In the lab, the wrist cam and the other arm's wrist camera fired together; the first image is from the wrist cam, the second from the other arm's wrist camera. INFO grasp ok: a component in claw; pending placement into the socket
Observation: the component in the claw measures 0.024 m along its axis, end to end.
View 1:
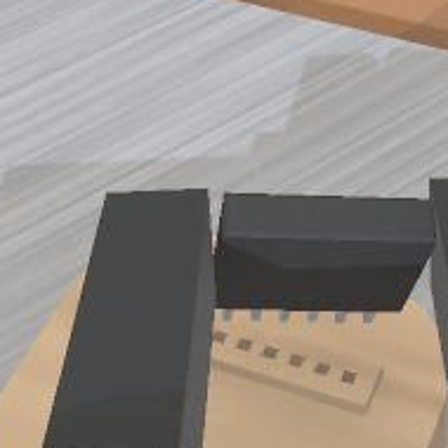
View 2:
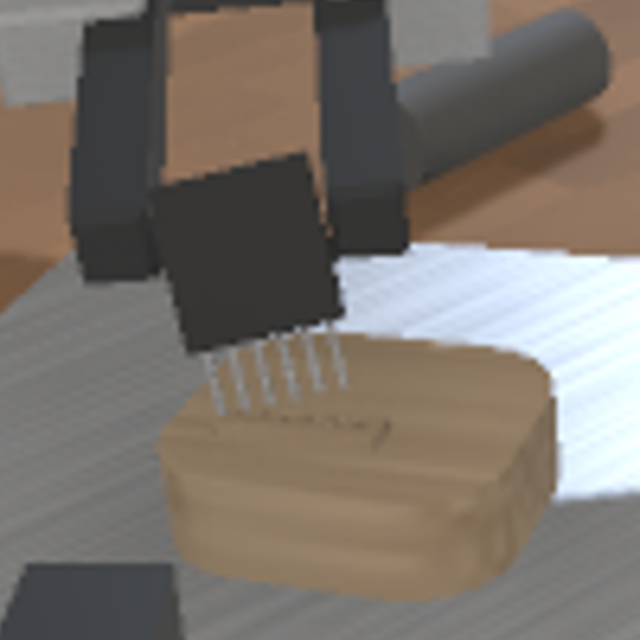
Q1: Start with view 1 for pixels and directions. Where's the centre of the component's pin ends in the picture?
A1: (297,317)
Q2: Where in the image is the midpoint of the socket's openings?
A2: (283,355)
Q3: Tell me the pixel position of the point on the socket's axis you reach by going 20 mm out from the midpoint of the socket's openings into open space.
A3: (272,206)
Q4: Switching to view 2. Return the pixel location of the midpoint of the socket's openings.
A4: (301,418)
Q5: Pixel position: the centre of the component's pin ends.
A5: (283,401)
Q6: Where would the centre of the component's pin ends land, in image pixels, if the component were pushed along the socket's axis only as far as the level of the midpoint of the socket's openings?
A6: (287,428)
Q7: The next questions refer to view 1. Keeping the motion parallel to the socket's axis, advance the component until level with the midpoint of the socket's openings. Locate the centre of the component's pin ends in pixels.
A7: (298,338)
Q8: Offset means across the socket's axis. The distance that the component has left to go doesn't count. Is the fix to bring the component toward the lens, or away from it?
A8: Toward the lens, 1.7 mm.
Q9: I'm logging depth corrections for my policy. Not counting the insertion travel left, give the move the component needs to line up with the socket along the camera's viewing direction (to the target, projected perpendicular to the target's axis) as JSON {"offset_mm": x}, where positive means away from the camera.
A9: {"offset_mm": -1.7}
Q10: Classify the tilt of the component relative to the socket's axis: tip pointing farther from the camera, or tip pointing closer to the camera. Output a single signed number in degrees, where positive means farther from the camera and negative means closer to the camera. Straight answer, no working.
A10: 20
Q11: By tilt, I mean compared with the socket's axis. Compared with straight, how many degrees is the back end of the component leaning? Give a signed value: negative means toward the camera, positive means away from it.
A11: -20°
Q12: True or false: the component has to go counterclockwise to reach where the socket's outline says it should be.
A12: False.
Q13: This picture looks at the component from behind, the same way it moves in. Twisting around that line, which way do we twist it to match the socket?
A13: Clockwise.
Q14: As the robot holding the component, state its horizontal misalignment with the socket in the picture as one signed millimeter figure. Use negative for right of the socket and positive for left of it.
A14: -1.5 mm
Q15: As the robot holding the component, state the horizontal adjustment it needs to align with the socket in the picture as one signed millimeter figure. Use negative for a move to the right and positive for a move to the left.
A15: +1.5 mm
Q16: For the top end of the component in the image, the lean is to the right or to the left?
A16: right
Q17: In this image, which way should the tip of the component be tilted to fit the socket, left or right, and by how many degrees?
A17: Right, 7 degrees
